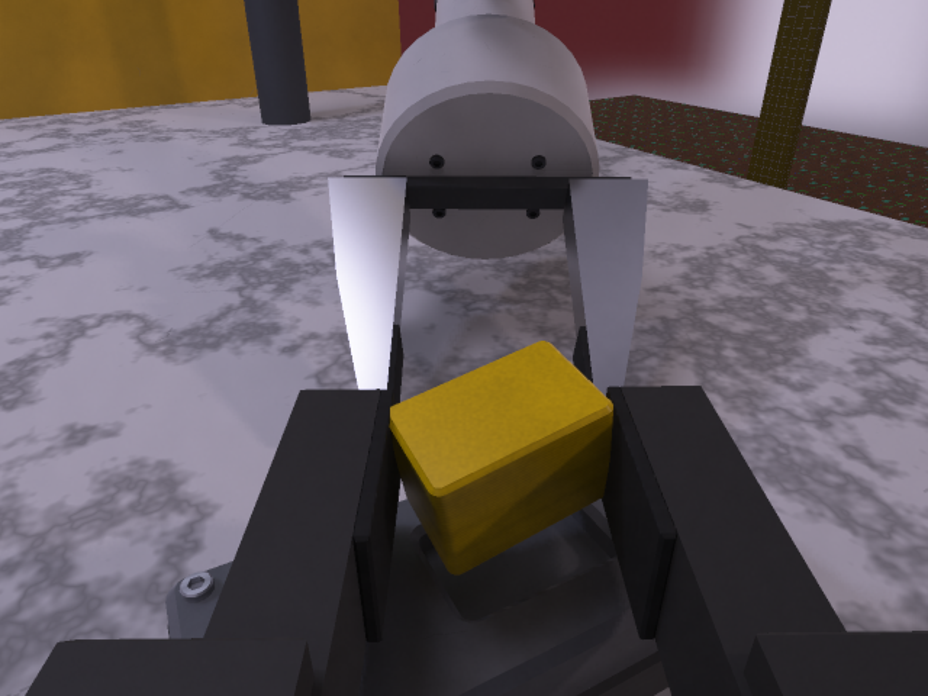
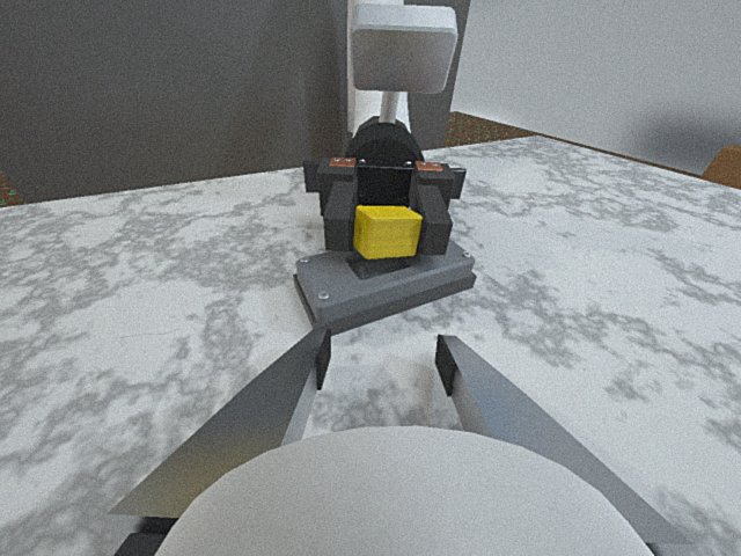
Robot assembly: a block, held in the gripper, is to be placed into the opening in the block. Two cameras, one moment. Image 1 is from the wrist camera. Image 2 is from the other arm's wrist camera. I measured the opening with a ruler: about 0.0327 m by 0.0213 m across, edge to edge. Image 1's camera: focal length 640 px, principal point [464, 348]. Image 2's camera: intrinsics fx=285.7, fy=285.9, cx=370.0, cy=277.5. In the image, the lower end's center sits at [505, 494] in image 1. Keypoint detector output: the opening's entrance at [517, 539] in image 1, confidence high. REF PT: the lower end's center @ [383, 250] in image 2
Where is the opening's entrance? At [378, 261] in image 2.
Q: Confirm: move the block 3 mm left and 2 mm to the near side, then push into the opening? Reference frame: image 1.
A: No. That move goes the wrong way. Swing the block's upper end 5 deg right and 11 deg to the far side, pivoting on its lower end. Move the block 3 mm right and 2 mm to the near side. Then guide it straight in.
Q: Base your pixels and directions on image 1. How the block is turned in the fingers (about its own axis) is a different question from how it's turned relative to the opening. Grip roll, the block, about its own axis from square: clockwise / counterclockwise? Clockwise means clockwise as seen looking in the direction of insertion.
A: Counterclockwise
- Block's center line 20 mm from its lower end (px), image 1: [497, 418]
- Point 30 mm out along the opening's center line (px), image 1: [524, 407]
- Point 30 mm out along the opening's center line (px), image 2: [381, 216]
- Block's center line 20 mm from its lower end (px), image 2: [389, 216]
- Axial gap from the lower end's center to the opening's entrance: 10 mm
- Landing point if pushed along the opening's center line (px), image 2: [382, 263]
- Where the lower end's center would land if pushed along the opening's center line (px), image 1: [504, 532]
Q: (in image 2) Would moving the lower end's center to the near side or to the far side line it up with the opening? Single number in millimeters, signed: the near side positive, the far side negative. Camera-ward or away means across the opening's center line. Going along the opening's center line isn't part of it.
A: -2
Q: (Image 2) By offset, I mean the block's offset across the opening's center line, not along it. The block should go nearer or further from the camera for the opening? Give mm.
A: Further, 2 mm.
